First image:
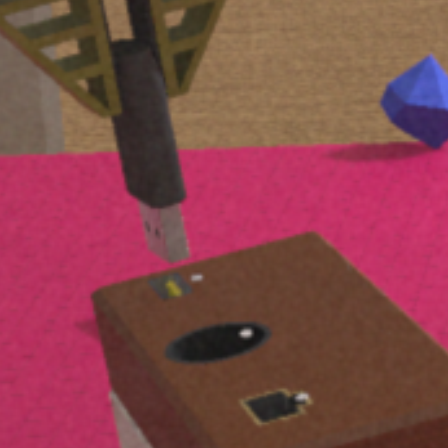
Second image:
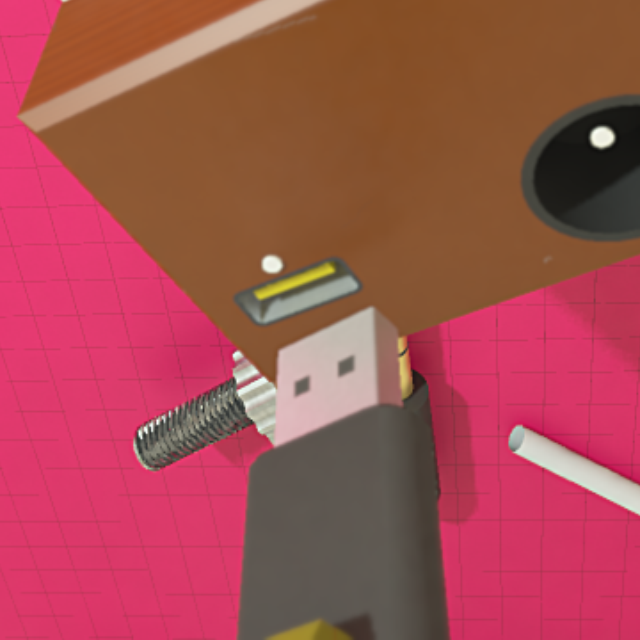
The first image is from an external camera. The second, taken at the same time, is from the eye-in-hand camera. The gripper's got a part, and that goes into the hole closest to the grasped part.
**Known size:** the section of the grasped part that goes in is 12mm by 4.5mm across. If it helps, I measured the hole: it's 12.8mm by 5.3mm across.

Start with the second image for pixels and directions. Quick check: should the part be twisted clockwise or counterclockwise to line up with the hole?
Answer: clockwise

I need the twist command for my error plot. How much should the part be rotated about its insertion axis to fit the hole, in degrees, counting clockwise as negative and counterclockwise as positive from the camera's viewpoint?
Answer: -7.3°

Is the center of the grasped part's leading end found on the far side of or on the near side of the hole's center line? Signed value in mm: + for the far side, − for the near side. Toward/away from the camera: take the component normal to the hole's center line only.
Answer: -2.7

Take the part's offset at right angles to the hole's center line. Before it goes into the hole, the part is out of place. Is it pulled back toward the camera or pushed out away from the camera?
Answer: Pulled back

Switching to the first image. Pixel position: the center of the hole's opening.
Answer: [170, 286]

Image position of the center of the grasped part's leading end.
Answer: [169, 254]

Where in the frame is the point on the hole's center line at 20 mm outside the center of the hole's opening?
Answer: [150, 190]

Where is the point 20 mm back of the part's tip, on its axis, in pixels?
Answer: [148, 157]

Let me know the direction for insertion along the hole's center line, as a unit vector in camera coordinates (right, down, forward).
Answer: [0.19, 0.94, 0.29]

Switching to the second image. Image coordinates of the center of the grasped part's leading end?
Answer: [337, 339]

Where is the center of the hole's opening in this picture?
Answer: [297, 292]

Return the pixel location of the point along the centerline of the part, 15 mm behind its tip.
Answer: [338, 478]

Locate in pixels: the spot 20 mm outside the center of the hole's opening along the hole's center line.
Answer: [291, 462]

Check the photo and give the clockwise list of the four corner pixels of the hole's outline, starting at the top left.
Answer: [235, 297], [336, 258], [360, 287], [260, 324]

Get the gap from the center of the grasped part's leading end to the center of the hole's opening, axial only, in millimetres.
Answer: 8.2

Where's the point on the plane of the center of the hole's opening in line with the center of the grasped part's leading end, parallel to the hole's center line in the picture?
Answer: [337, 276]

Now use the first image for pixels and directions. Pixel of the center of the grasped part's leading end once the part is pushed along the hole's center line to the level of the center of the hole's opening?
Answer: [177, 293]
